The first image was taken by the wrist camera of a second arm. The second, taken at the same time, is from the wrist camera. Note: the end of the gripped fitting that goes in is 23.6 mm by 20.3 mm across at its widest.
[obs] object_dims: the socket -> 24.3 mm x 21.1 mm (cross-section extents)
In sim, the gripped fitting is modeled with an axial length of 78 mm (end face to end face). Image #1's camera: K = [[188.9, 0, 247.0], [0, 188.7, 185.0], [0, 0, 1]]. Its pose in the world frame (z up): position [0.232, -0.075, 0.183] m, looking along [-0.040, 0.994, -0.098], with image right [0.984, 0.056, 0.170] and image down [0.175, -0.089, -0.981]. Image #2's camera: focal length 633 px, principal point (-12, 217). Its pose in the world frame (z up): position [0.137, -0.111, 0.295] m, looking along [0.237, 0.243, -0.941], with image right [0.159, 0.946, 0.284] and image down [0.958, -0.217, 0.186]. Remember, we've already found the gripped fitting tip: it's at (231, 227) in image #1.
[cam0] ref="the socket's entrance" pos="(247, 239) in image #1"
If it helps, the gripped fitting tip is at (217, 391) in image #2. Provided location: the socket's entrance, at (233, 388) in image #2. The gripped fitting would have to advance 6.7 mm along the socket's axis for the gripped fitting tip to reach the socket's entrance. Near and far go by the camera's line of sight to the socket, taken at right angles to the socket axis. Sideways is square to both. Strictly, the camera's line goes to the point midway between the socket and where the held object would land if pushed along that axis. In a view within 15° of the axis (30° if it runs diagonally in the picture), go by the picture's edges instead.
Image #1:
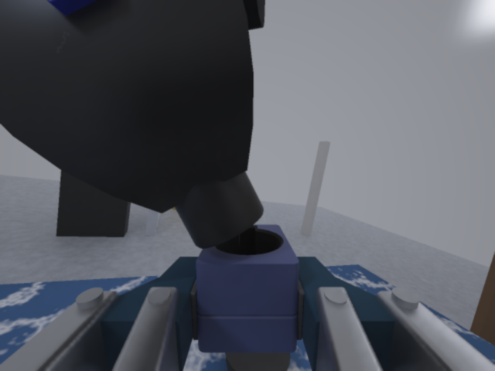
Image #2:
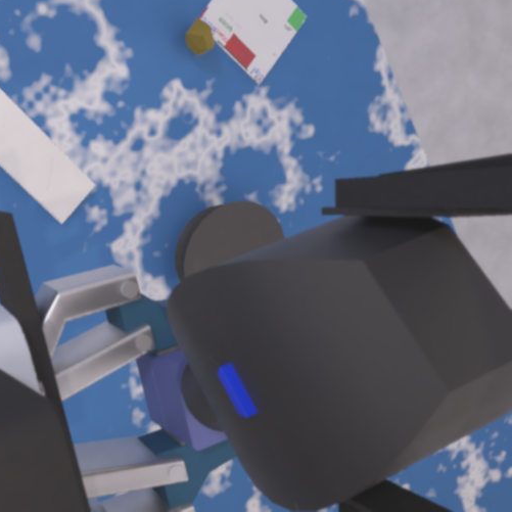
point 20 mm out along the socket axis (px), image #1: (247, 176)
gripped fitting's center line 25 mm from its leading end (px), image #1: (187, 143)
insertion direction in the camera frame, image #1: [0.00, 1.00, 0.09]
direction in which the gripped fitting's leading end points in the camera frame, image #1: [0.45, 0.89, 0.08]
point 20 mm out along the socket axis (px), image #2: (285, 411)
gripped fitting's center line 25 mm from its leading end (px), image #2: (266, 372)
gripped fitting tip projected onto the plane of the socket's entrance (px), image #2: (202, 384)
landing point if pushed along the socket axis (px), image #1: (231, 251)
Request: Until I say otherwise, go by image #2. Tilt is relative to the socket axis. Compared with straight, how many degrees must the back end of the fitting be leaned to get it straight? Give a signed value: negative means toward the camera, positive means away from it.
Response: +18°
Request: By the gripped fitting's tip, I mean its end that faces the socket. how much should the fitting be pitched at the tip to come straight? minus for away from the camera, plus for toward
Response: +18°
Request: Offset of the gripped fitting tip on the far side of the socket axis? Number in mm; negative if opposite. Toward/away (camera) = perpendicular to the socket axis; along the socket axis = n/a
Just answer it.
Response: -9.5
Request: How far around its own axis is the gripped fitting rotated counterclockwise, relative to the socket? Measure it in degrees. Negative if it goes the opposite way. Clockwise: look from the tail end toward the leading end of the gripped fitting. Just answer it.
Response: 2
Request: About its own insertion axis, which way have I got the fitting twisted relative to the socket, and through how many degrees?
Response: Counterclockwise, through 2 degrees.
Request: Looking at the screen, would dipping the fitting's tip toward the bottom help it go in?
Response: No
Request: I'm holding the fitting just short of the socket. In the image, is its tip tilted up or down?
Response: Down
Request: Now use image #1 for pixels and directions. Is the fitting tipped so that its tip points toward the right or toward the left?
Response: Its tip points toward the right.
